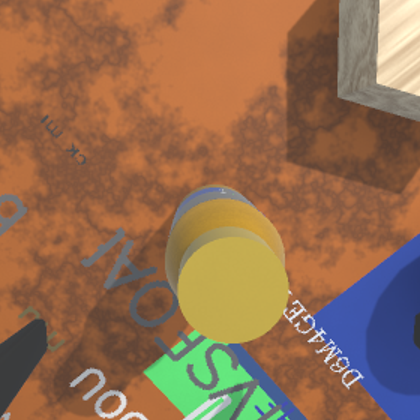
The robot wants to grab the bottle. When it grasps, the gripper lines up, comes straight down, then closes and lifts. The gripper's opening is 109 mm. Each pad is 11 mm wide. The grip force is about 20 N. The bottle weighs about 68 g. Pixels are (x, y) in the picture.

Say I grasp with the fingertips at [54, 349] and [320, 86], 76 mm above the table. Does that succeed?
No.
